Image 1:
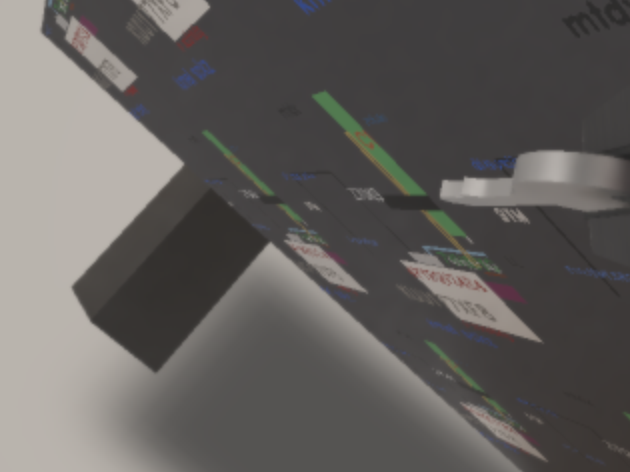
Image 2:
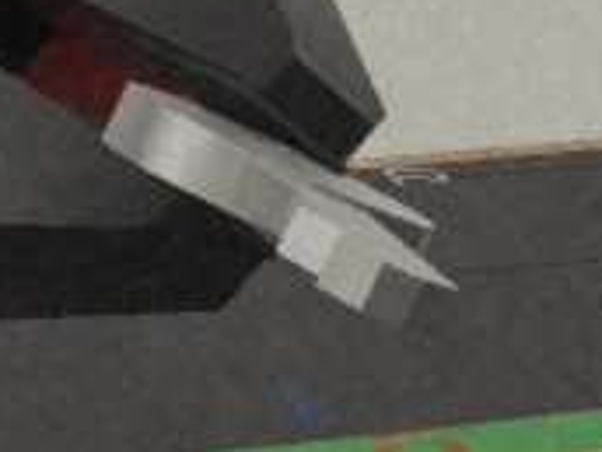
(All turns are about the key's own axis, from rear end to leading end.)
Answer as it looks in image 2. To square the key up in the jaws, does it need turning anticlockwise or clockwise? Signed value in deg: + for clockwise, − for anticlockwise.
16
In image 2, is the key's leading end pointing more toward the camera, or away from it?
toward
